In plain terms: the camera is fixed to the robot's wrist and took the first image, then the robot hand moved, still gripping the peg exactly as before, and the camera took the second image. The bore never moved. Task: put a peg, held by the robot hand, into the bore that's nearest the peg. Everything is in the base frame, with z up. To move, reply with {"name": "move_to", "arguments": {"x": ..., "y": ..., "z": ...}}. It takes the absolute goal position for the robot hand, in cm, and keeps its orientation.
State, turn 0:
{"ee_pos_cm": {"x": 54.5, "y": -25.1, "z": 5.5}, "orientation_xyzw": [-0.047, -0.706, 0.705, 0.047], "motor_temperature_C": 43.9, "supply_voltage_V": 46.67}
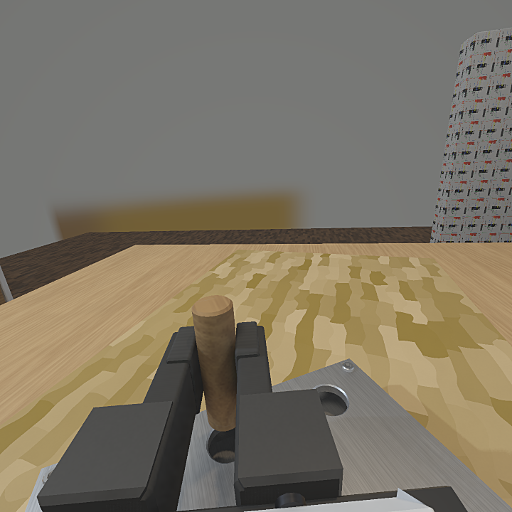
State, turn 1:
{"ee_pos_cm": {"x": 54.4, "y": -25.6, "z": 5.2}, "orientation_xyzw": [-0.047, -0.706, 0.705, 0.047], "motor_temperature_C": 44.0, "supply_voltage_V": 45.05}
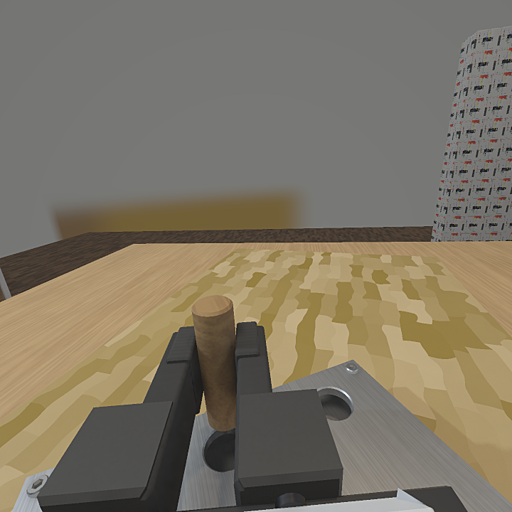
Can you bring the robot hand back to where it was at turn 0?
{"name": "move_to", "arguments": {"x": 54.5, "y": -25.1, "z": 5.5}}

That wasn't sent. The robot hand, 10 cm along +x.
{"name": "move_to", "arguments": {"x": 64.4, "y": -25.6, "z": 5.2}}
